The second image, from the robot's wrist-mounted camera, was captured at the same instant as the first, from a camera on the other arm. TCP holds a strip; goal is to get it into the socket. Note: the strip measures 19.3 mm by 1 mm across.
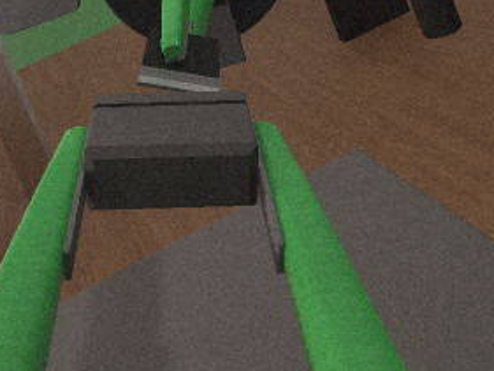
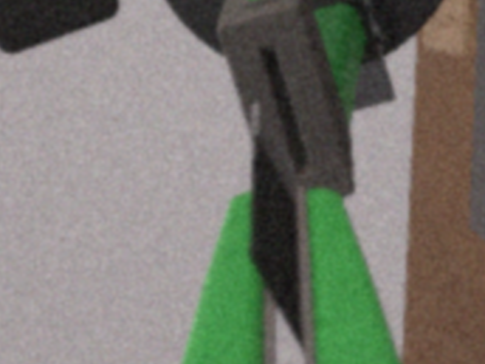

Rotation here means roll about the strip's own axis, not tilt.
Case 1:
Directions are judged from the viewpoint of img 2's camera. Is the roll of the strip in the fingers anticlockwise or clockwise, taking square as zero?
Anticlockwise
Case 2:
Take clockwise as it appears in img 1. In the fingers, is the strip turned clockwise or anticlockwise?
Clockwise
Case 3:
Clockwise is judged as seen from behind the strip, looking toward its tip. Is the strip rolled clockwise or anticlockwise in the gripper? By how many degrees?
Anticlockwise, 26°
